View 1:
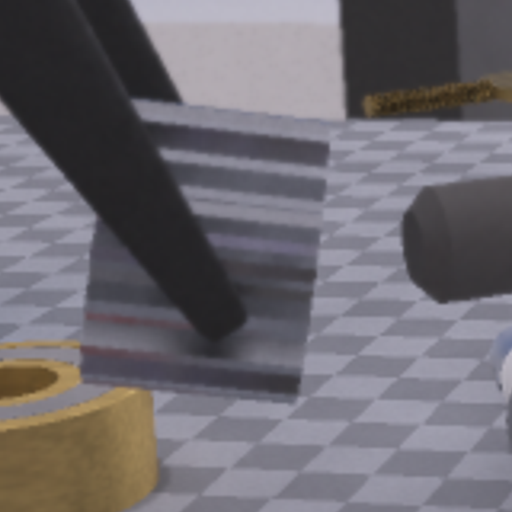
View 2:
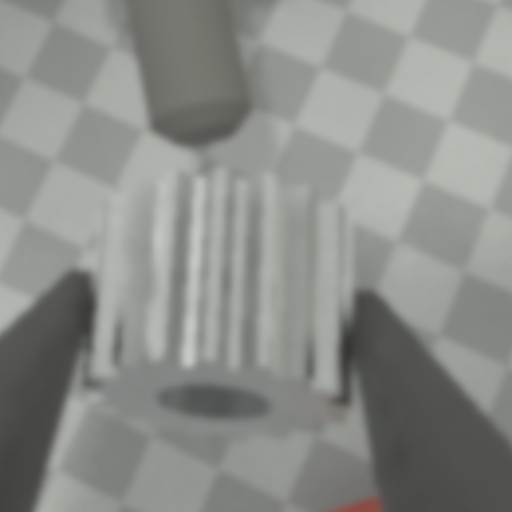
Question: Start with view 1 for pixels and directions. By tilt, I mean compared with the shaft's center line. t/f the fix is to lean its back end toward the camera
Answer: true
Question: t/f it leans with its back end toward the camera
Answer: false
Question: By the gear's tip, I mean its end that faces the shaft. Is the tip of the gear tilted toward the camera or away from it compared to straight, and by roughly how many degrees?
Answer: Toward the camera, 12°
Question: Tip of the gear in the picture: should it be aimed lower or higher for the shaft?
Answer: higher
